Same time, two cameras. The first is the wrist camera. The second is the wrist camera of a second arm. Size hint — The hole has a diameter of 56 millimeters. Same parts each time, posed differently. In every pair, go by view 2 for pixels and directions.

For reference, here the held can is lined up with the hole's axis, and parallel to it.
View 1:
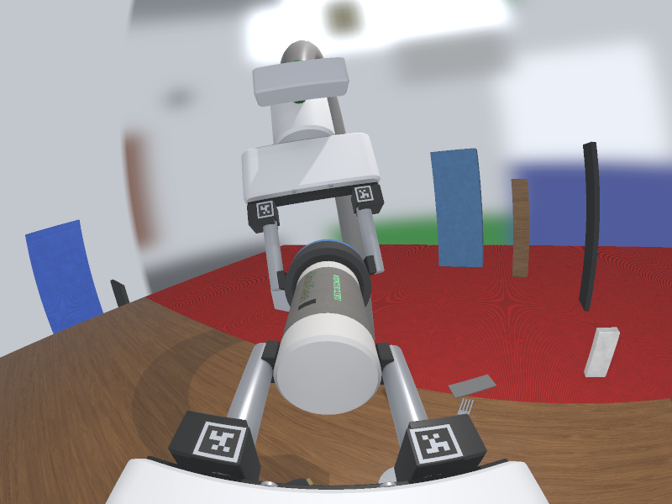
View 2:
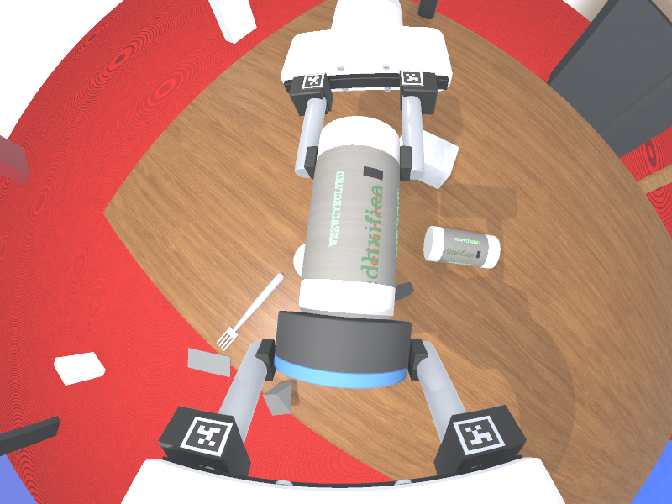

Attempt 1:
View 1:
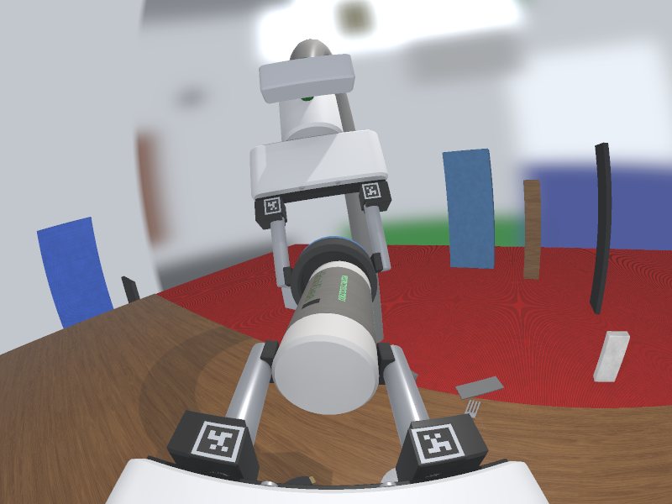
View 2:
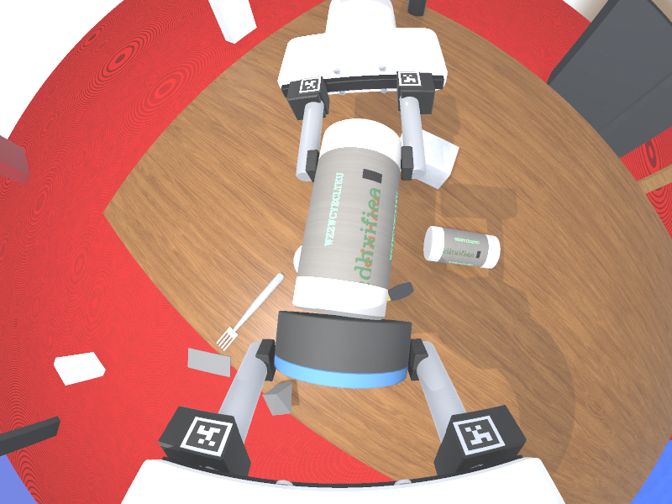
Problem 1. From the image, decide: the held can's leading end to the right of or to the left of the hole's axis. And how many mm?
Left, 4 mm
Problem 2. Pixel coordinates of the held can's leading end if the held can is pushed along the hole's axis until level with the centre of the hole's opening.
(337,316)

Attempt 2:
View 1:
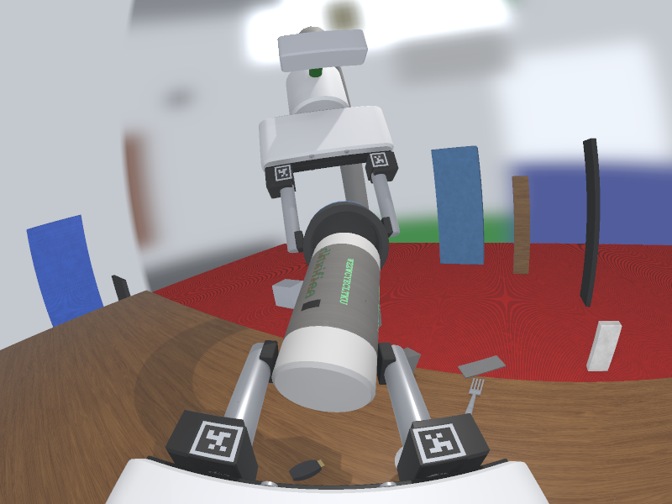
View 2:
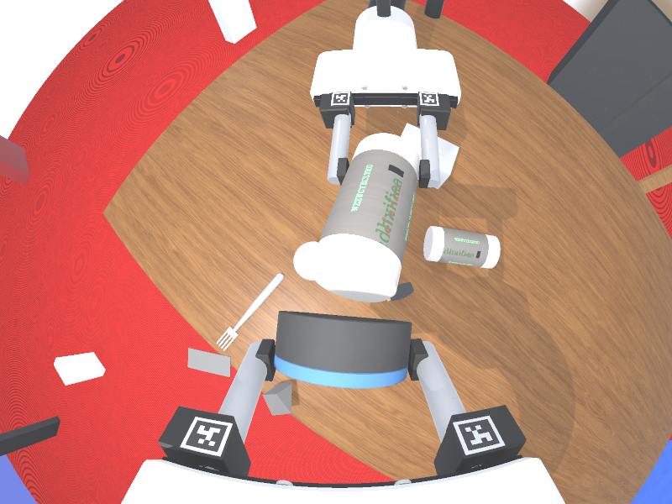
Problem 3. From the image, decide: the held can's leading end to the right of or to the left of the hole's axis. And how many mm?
Right, 2 mm
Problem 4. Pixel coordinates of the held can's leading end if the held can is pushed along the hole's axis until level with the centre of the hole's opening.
(348,317)

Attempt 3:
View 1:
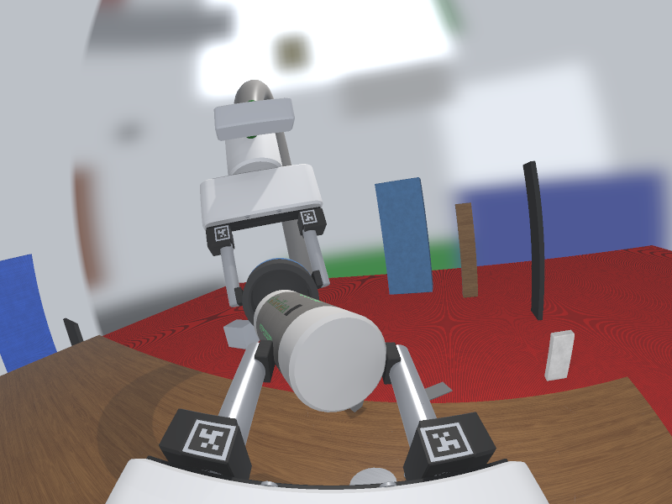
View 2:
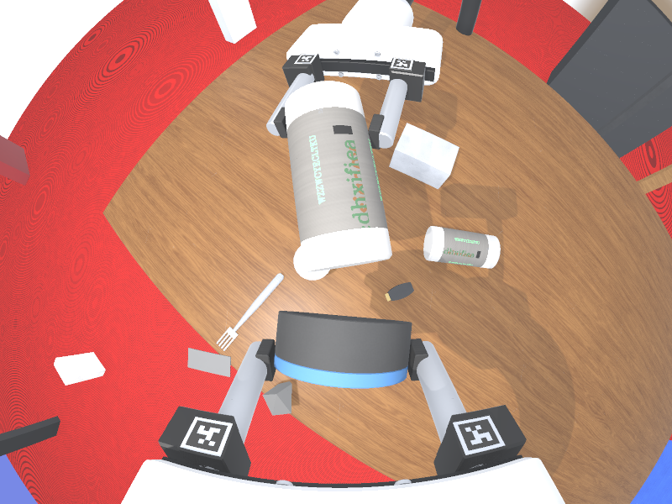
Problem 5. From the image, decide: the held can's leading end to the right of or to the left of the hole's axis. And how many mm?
Left, 1 mm
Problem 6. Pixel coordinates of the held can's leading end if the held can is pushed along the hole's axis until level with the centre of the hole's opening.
(344,317)

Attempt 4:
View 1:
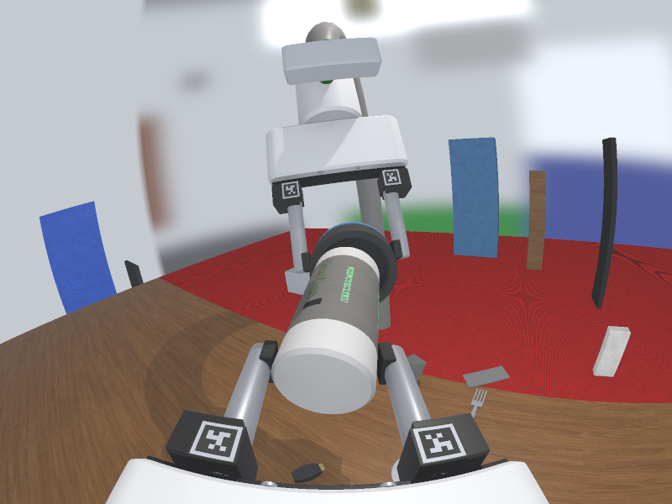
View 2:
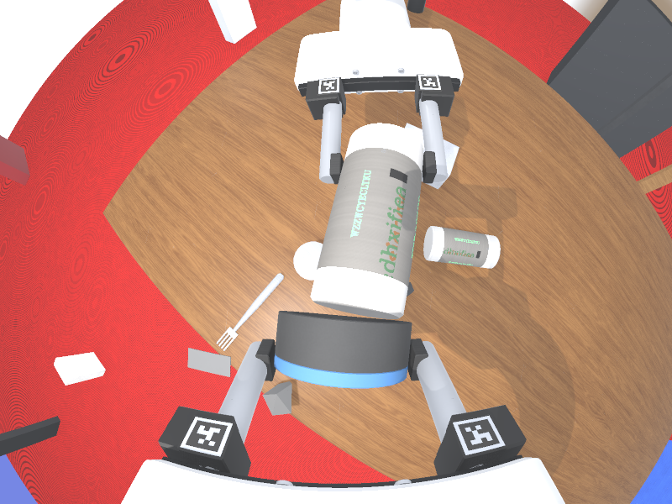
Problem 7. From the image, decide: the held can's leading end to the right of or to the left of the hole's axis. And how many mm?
Right, 5 mm
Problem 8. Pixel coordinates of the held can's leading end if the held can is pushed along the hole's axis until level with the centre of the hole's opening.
(355,318)

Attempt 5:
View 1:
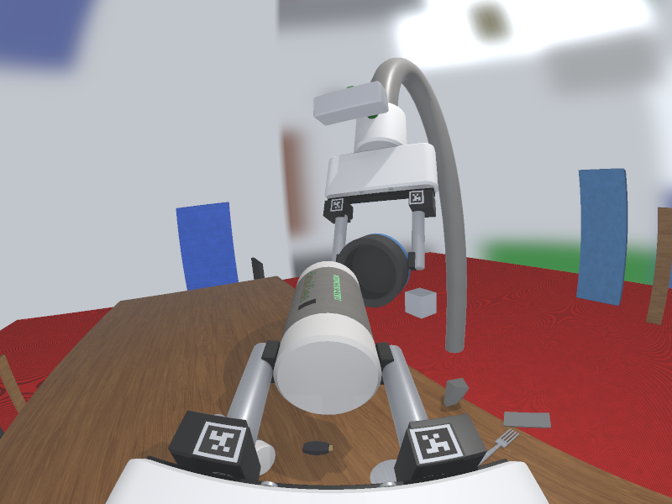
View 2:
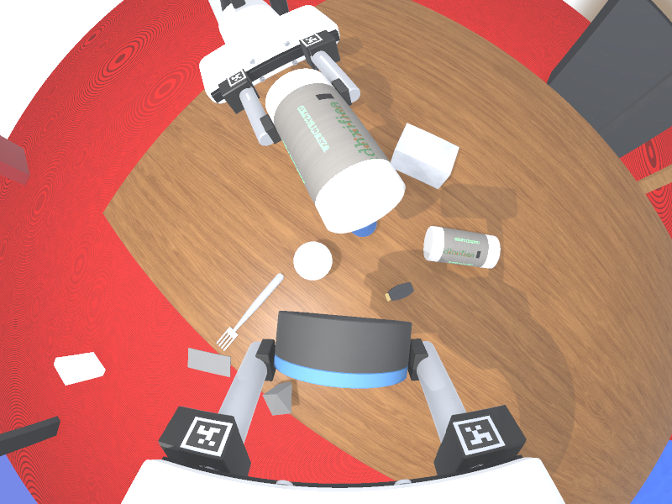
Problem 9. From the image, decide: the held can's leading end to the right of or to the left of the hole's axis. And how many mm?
Right, 8 mm
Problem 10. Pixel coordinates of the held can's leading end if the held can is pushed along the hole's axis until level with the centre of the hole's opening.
(360,318)
